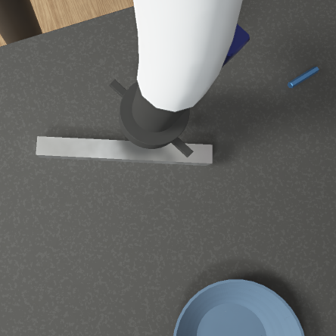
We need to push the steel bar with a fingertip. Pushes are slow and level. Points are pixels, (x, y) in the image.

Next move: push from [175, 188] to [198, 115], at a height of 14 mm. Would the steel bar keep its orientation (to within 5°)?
No
